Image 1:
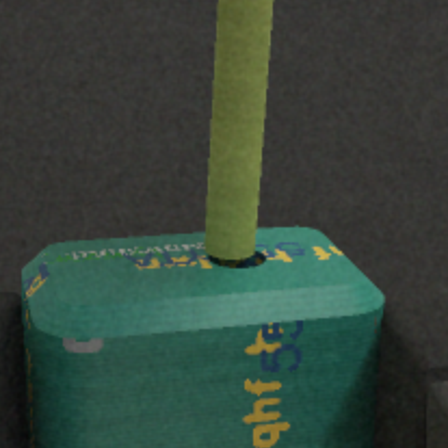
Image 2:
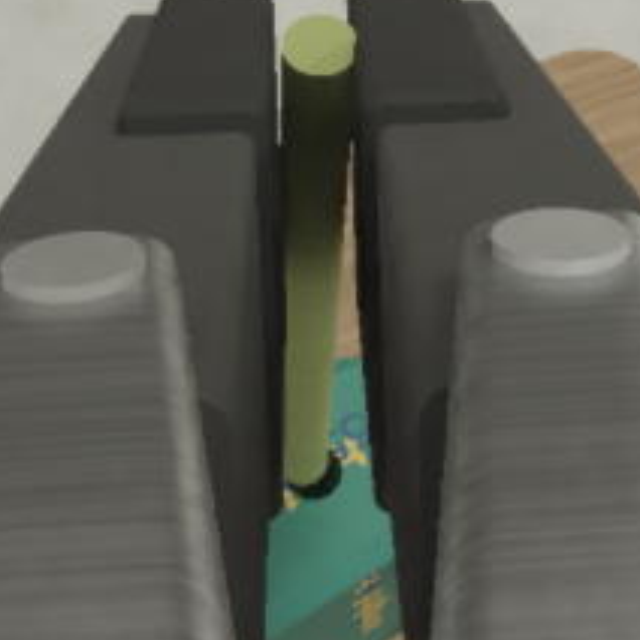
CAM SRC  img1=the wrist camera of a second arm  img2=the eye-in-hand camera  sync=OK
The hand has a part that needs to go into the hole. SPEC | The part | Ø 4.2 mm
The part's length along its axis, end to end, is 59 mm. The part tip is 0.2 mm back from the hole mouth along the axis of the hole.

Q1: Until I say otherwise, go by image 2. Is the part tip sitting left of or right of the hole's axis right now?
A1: Left

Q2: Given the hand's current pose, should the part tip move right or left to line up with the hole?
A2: Right

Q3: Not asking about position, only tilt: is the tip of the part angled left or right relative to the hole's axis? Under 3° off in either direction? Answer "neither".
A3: neither

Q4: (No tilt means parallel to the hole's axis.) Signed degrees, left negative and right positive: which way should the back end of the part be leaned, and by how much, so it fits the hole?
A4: -2°

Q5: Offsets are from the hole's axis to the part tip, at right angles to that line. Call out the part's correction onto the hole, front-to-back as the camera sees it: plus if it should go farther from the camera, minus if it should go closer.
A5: -1 mm

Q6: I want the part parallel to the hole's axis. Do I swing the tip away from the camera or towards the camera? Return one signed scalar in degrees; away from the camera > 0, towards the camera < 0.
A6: -1
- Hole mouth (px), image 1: (237, 257)
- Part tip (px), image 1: (229, 249)
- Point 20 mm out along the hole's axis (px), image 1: (244, 10)
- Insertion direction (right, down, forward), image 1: [-0.04, 0.94, 0.35]
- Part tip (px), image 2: (302, 460)
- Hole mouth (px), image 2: (313, 472)
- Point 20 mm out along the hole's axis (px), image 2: (308, 366)
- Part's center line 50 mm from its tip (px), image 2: (316, 137)
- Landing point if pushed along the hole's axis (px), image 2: (302, 461)
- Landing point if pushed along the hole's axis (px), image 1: (229, 252)

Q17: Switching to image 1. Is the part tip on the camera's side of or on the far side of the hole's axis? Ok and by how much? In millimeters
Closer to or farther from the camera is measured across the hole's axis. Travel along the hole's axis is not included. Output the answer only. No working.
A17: Far side, 1 mm

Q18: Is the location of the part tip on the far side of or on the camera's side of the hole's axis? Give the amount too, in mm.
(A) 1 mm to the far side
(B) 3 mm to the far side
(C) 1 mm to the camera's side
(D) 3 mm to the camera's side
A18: A

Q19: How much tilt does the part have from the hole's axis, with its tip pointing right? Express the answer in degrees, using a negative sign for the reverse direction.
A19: -2

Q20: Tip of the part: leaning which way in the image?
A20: Left
